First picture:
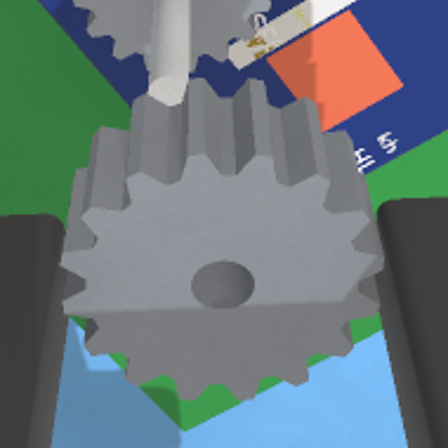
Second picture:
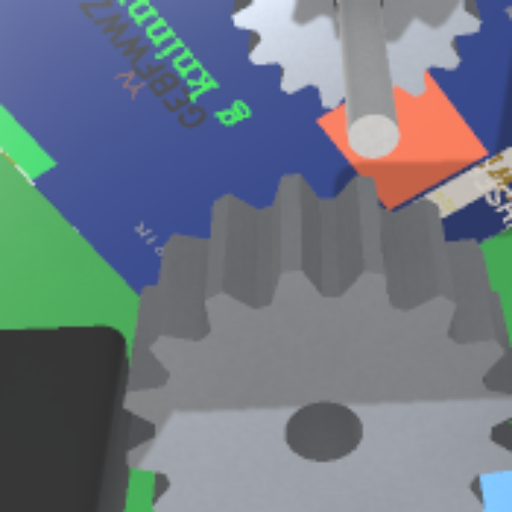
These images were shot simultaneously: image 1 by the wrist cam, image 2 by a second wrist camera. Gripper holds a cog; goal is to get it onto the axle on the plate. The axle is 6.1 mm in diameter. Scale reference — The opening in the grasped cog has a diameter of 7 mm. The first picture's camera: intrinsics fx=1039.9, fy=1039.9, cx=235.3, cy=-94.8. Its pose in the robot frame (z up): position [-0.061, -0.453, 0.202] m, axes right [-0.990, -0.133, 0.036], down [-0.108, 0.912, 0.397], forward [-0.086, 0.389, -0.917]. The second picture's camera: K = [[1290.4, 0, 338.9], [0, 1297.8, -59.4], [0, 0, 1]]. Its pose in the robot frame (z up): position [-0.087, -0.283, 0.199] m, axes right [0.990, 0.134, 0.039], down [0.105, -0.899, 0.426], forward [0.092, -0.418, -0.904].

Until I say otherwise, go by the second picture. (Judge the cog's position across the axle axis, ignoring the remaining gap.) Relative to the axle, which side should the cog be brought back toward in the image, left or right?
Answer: Right
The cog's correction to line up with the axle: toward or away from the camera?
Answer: Toward
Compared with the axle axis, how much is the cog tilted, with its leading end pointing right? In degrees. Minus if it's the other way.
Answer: 0
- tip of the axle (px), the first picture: [168, 93]
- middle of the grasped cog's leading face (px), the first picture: [219, 200]
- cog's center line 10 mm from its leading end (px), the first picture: [222, 259]
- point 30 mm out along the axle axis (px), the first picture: [162, 232]
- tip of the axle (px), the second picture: [373, 136]
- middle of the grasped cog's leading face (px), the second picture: [320, 324]
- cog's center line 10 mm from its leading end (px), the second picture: [322, 399]
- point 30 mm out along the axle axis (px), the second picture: [392, 311]
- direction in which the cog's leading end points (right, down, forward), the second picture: [-0.04, -0.41, 0.91]
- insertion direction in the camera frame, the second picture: [-0.04, -0.43, 0.90]
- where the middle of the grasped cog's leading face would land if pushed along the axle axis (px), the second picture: [314, 160]
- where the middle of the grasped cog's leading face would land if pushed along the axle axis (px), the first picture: [215, 74]
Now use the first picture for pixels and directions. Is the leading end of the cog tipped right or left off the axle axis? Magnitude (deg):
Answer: 0°
